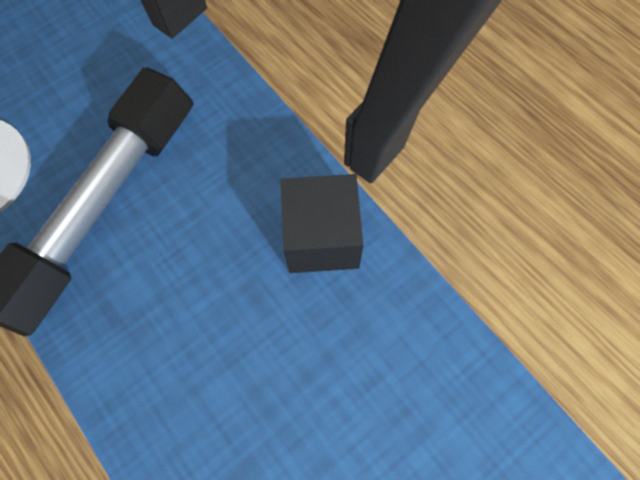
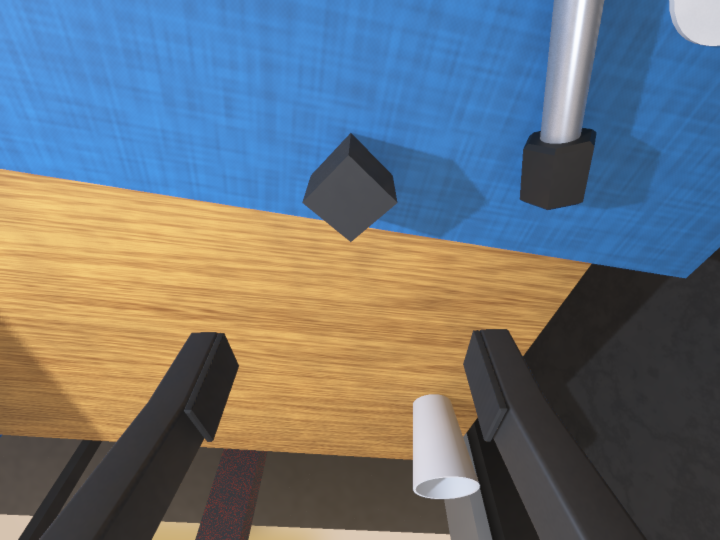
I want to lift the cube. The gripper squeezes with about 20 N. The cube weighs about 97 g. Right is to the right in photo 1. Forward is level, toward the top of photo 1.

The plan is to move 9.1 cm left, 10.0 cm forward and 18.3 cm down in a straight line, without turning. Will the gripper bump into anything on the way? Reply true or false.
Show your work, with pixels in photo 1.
Path of the gripper's tip: (271, 81) to (181, 125)
Height above the table: 18.5 cm to 0.2 cm
After 17.8 cm, a finger hits the dumbbell at (157, 79).
Answer: true
